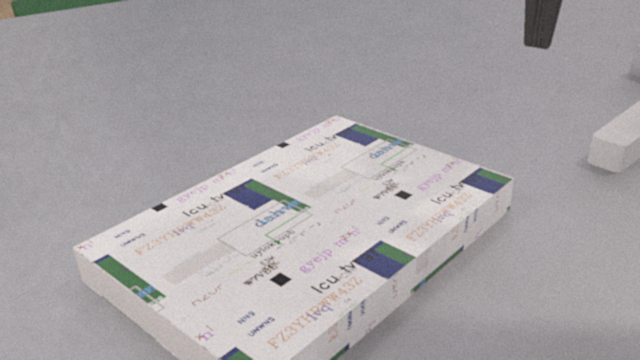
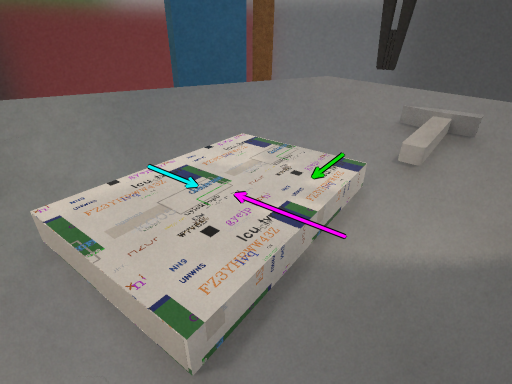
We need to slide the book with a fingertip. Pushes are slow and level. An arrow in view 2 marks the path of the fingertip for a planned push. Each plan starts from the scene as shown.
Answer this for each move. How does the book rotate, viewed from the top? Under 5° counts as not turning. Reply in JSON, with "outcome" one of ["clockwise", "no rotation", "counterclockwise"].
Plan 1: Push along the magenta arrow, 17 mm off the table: {"outcome": "no rotation"}
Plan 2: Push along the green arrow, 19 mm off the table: {"outcome": "clockwise"}
